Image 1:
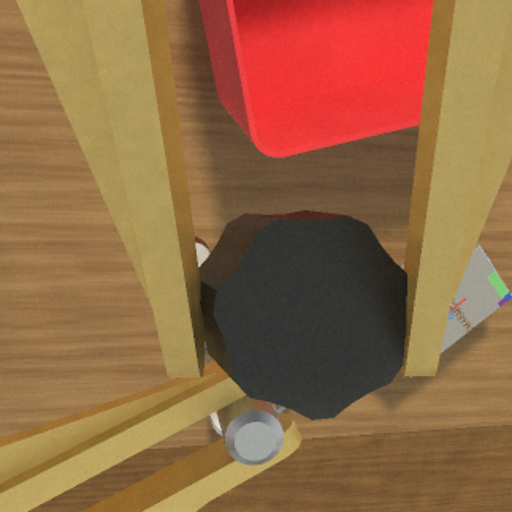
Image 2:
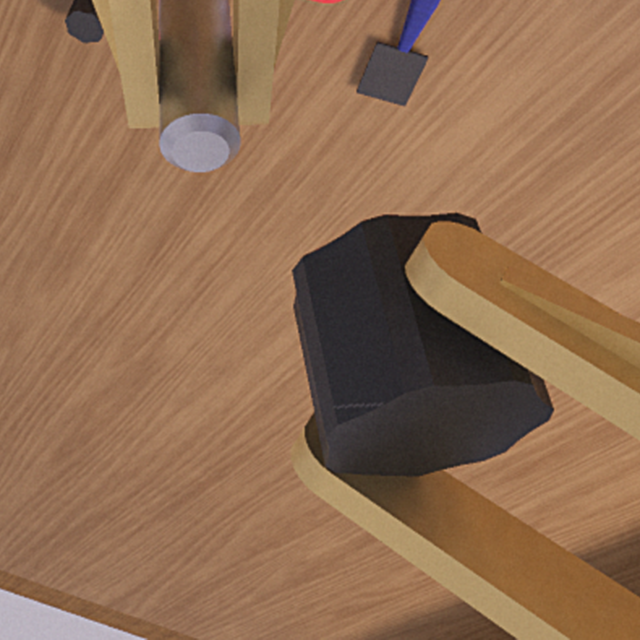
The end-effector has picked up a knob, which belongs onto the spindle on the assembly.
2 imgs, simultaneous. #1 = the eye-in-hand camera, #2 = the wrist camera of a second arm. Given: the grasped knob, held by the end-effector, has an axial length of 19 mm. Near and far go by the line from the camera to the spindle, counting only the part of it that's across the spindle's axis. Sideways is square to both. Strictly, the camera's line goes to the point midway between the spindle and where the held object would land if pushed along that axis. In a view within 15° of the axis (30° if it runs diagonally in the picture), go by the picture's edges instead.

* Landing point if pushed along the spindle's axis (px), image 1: (271, 284)
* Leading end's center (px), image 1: (280, 298)
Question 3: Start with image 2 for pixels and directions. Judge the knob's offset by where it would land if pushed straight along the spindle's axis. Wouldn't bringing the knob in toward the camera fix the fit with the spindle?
Yes
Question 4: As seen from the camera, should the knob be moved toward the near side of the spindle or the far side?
near
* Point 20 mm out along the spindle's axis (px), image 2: (207, 303)
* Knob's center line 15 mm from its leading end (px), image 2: (425, 396)
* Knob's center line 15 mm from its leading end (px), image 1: (308, 313)
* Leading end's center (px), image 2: (391, 270)
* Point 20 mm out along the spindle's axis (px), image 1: (276, 500)
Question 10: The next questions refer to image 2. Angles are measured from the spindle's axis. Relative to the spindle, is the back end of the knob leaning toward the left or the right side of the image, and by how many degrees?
Toward the right side, 4 degrees
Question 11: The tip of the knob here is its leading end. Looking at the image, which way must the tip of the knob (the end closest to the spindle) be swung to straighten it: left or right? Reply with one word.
right
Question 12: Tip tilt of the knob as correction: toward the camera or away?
As correction, the tip should be tilted 7° away from the camera.
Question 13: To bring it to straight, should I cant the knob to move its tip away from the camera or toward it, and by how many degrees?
Tip away from the camera, 7°
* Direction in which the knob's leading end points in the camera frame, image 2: [-0.14, -0.80, 0.58]
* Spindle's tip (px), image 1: (255, 441)
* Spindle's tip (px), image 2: (200, 152)
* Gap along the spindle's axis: 8.2 mm
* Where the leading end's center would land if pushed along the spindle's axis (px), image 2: (380, 215)
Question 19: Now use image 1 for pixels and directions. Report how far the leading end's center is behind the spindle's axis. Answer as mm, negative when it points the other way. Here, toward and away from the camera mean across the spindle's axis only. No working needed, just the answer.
-20.6
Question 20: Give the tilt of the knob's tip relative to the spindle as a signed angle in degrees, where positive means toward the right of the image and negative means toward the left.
-7°
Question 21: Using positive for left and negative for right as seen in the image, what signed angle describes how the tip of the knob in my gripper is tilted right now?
7°
